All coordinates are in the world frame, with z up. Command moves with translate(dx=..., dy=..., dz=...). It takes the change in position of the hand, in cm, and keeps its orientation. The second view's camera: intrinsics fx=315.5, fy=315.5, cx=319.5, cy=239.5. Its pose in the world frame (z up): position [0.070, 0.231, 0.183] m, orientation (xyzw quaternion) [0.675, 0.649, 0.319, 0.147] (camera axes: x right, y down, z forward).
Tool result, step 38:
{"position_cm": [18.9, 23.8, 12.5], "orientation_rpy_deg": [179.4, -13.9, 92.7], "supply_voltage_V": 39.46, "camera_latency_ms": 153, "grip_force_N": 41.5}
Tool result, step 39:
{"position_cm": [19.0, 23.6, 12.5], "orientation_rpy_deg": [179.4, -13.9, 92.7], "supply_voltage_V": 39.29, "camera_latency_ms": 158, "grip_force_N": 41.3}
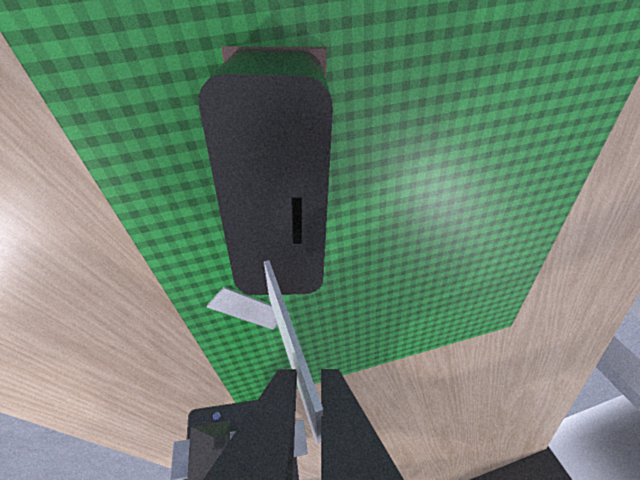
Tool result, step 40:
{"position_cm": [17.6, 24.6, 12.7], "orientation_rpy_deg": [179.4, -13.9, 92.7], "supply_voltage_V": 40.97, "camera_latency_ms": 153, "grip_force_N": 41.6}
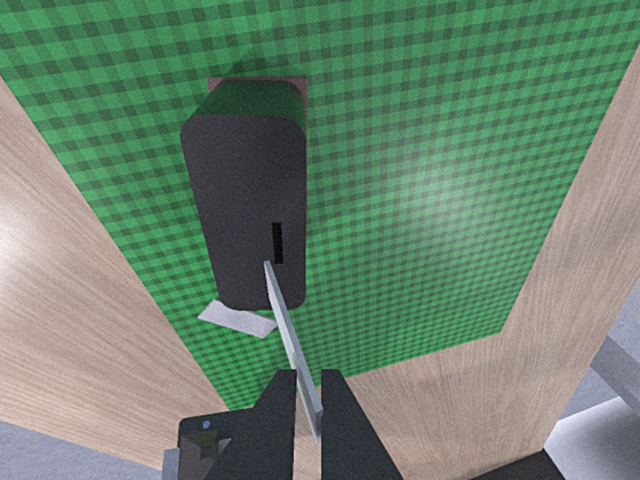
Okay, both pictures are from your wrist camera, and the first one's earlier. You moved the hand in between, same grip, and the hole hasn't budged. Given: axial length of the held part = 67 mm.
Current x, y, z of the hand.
[17.6, 24.6, 12.7]
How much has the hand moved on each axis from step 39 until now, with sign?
[-1.4, 1.0, 0.2]
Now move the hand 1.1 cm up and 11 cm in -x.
translate(dx=-11.0, dy=0.0, dz=1.1)
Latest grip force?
41.6 N
